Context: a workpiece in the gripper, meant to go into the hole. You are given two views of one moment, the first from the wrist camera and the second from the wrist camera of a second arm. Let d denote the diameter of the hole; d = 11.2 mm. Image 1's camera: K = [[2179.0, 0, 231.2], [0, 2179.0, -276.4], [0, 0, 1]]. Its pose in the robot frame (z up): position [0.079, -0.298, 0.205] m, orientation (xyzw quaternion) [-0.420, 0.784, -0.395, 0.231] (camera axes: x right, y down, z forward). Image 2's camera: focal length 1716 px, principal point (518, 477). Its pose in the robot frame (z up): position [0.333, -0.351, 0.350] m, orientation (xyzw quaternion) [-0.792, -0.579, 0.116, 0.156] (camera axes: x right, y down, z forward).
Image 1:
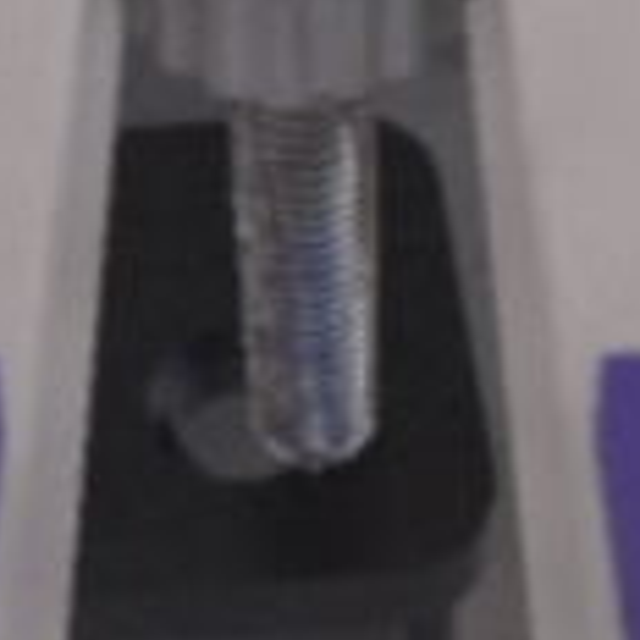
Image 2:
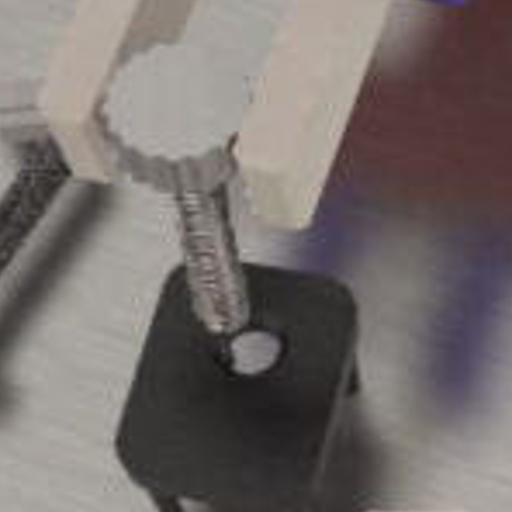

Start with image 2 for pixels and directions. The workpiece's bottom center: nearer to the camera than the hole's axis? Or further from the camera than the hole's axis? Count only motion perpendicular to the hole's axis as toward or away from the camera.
further

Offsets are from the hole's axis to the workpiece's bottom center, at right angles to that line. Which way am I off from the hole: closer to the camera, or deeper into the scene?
Deeper into the scene.

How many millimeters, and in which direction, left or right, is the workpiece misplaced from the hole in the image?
3 mm, left

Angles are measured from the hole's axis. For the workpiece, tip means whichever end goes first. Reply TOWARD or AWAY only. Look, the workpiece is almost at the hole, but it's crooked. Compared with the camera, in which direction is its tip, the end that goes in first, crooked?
TOWARD

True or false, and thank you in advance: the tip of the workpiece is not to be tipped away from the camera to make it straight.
False

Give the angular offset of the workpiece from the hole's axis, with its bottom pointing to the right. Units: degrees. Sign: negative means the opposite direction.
-3.9

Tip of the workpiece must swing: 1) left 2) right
2
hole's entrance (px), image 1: (240, 398)
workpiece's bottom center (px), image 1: (313, 413)
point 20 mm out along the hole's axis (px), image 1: (233, 233)
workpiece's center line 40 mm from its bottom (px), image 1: (300, 90)
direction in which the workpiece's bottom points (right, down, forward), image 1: [0.05, 0.75, 0.66]
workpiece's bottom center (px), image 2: (223, 312)
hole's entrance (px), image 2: (249, 342)
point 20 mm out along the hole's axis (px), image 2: (232, 291)
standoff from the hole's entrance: 0.003 m
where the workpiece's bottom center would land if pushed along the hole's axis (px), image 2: (225, 319)
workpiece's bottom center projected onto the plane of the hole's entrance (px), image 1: (314, 433)

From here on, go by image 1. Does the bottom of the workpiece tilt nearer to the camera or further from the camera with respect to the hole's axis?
further

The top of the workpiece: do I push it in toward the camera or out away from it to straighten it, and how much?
Out away from the camera, 5.4 degrees
